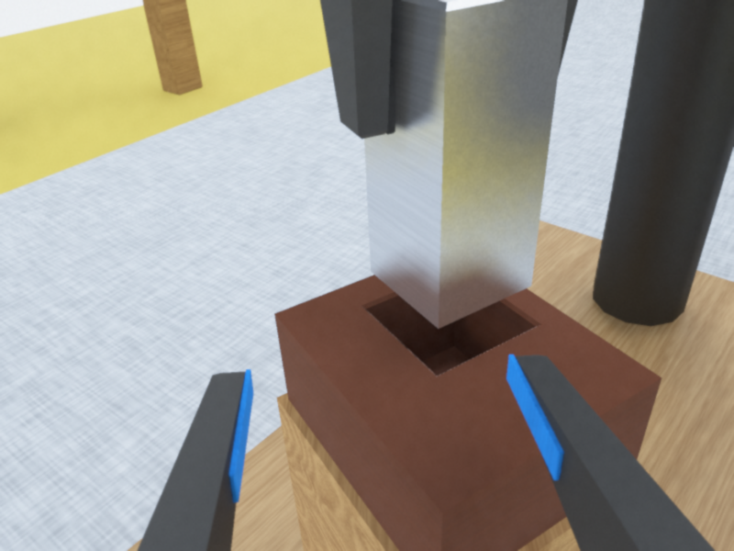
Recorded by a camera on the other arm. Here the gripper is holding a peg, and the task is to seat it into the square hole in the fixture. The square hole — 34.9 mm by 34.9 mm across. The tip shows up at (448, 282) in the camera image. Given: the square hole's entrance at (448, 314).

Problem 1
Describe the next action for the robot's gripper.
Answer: It's lined up and straight, so guide it straight in.

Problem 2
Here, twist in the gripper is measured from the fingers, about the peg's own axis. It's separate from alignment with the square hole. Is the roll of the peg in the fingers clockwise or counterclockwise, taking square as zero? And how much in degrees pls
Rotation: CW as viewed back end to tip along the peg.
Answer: 8° counterclockwise

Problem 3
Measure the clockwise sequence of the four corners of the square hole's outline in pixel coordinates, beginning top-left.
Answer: (365, 306), (457, 268), (536, 323), (437, 373)

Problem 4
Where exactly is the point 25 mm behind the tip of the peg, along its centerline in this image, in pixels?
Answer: (451, 201)

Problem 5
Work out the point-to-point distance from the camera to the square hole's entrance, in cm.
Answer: 18.1 cm

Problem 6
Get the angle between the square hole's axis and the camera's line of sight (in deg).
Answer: 52

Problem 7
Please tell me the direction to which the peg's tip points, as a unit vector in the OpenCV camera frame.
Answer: [0.05, 0.83, 0.56]

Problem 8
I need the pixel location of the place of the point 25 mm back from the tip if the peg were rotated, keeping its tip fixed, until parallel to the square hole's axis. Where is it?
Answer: (451, 201)

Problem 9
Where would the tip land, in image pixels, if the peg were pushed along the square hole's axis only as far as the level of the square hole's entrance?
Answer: (447, 315)
